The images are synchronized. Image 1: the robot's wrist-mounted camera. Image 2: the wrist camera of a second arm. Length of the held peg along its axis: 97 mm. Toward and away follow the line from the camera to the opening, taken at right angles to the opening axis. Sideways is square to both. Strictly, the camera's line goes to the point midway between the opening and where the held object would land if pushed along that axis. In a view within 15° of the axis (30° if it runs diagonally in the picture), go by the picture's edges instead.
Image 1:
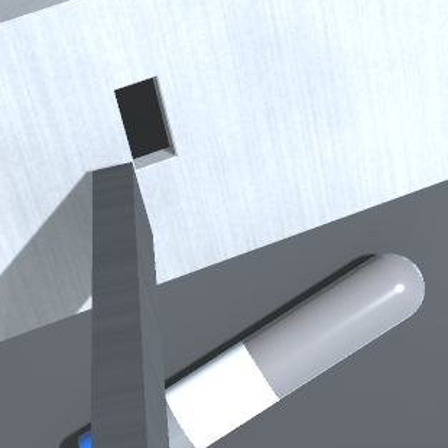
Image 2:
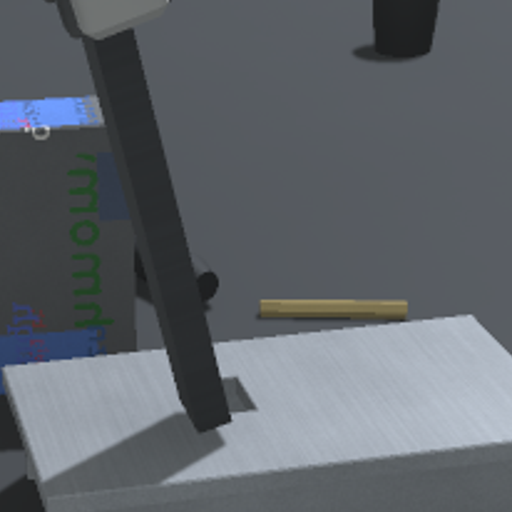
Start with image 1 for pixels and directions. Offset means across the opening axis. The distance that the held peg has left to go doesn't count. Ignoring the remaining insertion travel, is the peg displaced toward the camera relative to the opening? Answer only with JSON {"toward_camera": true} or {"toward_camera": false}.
{"toward_camera": false}

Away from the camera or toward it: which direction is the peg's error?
Away from the camera.

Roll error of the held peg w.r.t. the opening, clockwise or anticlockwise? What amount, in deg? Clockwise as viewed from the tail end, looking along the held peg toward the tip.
Anticlockwise, 0.5 degrees

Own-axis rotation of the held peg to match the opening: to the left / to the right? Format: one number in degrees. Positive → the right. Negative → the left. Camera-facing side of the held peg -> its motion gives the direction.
+0.5

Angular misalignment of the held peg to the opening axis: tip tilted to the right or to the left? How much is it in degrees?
Right, 13.2 degrees
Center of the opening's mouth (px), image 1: (146, 124)
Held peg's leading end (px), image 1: (123, 202)
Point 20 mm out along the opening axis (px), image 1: (181, 179)
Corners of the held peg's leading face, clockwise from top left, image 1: (92, 170), (132, 161), (152, 234), (115, 242)
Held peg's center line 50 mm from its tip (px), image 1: (131, 412)
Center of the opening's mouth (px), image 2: (228, 394)
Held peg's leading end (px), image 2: (205, 410)
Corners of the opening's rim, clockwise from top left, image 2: (201, 380), (236, 376), (257, 409), (220, 414)
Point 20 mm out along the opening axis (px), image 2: (229, 299)
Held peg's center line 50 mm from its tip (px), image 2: (140, 163)
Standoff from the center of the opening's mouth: 2.8 mm
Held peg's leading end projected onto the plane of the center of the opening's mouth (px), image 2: (205, 424)
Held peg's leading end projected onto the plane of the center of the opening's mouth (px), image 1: (119, 195)
